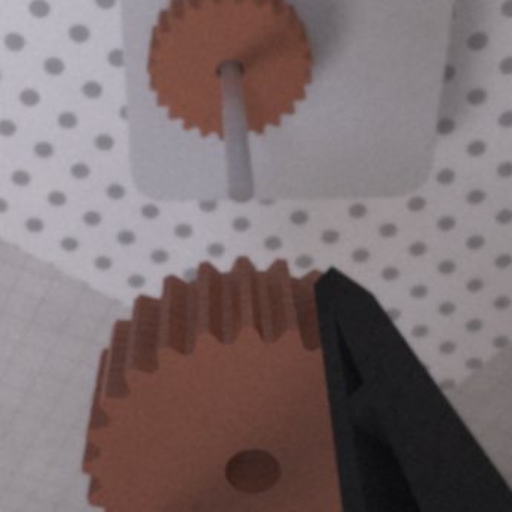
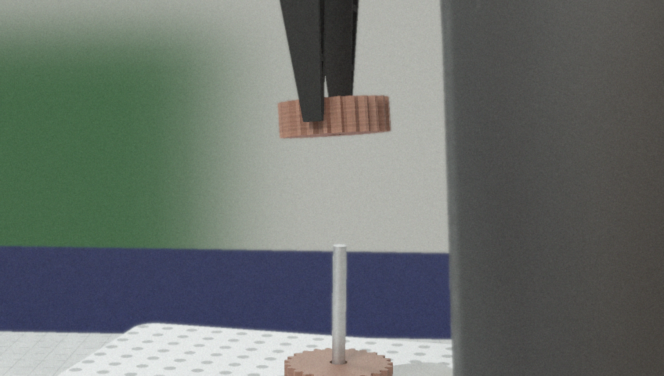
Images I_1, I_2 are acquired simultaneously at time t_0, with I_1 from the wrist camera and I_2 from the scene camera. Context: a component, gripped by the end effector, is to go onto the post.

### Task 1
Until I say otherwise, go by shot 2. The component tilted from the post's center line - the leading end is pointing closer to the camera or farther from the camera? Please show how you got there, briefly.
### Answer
If it were straight, the component would be seen about 85° from end-on
It's seen about 92° from end-on
Its tail end leans 92 - 85 = 7° farther from the camera, so its leading end points closer to the camera
Final answer: closer

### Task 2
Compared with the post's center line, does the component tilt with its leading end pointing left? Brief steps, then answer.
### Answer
Leading end at (335, 134)
10 mm back along its center line: (333, 110)
If it were straight, that would be at (335, 110)
The difference has a component of 1.7 px left
At about 2.4 px/mm, that's 1.7 / 2.4 = 0.7 mm
Its tail end leans asin(0.7 / 10) = 4° that way, so its leading end points right
Final answer: no
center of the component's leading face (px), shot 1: (247, 386)
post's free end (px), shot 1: (241, 192)
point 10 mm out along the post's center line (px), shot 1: (244, 225)
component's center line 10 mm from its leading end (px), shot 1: (250, 443)
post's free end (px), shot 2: (339, 245)
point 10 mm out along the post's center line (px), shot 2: (340, 222)
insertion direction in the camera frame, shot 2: [-0.01, 0.99, 0.14]
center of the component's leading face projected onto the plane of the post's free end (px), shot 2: (334, 245)
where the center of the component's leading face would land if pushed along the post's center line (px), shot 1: (232, 187)
